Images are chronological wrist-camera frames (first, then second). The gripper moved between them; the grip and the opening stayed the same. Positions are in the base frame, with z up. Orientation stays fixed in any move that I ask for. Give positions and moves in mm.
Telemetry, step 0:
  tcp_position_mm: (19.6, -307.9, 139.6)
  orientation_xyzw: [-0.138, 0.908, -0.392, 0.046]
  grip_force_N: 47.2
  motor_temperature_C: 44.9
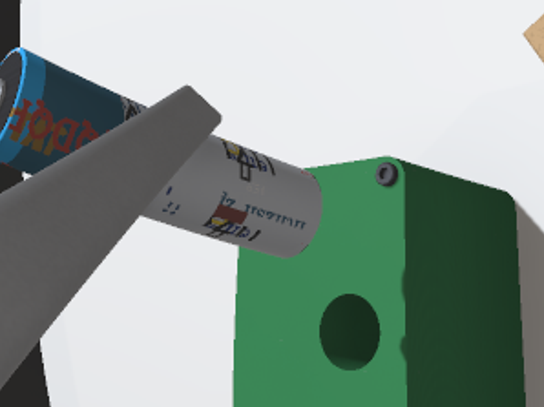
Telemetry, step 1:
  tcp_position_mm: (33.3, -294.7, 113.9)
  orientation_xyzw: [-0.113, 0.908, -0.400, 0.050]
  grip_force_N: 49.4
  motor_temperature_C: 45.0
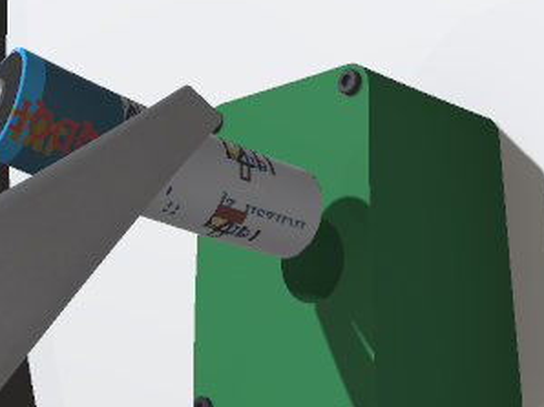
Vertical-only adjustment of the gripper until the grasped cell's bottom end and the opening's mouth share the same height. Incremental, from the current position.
(0.0, 0.0, -13.6)
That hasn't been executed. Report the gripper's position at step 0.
(19.6, -307.9, 139.6)
